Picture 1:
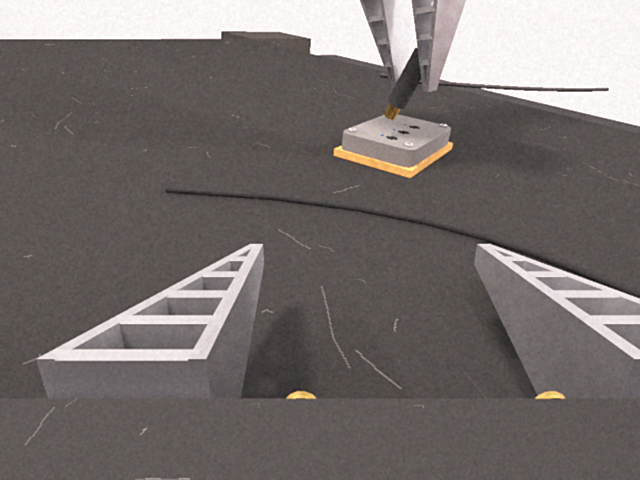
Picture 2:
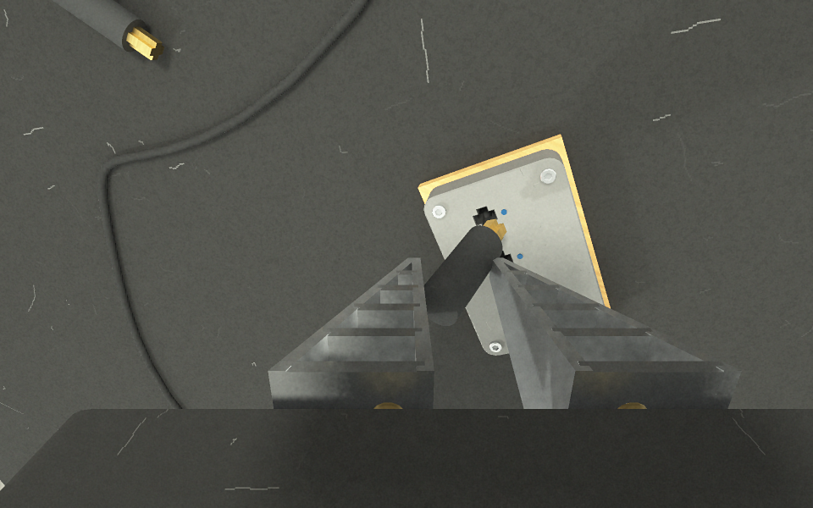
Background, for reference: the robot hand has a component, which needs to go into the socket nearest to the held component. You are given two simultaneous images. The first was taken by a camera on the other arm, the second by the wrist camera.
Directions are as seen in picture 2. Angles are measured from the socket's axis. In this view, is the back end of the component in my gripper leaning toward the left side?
Yes
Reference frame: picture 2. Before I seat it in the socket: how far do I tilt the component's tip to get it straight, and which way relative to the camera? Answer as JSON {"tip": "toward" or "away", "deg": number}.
{"tip": "away", "deg": 9}
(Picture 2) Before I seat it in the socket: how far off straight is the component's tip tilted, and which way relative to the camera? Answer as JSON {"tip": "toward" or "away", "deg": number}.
{"tip": "toward", "deg": 9}
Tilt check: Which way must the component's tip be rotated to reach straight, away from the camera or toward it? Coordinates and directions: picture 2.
The tip must be rotated 9° away from the camera.
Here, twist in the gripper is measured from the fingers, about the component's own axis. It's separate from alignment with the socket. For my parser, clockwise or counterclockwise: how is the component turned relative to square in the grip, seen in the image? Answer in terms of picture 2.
counterclockwise
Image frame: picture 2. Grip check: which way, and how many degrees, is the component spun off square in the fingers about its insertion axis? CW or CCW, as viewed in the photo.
CCW 29°
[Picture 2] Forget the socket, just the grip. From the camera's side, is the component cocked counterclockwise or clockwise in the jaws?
counterclockwise
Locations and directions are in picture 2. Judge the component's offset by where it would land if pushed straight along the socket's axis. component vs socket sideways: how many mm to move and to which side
3.8 mm, left
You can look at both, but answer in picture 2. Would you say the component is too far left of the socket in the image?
No
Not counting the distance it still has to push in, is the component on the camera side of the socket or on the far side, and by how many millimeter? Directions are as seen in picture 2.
On the camera side, 1.7 mm.
